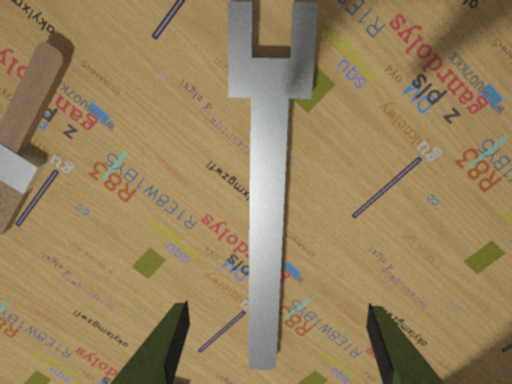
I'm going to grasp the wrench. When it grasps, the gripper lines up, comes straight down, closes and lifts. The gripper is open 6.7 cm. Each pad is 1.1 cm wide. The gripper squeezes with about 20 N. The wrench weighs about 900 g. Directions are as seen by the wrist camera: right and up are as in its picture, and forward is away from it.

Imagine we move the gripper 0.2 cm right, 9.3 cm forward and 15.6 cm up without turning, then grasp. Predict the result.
It swings in the fingers, since they grip too far from its center of mass.

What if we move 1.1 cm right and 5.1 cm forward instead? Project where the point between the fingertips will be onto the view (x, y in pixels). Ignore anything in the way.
(293, 281)

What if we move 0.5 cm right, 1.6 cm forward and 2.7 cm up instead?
(286, 236)

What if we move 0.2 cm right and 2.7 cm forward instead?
(277, 294)

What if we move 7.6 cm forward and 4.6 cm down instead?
(269, 353)

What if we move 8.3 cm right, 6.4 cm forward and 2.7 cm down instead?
(422, 326)

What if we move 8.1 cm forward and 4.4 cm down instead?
(269, 346)

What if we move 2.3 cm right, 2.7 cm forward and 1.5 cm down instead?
(325, 327)

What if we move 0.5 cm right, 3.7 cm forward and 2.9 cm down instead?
(283, 349)
